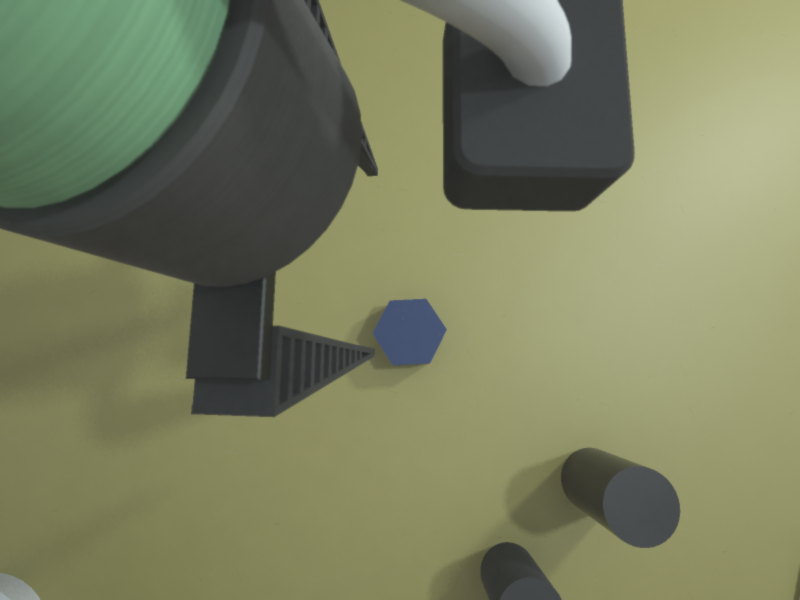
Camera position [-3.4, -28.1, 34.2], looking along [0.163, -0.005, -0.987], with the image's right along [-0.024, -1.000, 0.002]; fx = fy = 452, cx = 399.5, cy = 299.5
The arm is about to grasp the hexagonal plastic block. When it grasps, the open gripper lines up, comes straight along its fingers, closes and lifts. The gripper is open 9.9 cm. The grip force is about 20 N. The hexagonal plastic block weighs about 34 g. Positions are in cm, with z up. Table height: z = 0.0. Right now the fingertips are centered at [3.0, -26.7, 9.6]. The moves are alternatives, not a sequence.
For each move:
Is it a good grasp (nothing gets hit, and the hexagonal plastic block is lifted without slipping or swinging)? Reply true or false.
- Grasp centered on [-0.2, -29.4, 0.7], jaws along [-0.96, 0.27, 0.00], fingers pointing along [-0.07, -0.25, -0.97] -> true
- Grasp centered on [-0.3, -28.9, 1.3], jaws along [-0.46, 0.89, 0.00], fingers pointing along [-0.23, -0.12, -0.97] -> true
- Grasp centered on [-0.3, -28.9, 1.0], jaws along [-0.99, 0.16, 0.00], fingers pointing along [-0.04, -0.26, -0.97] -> true
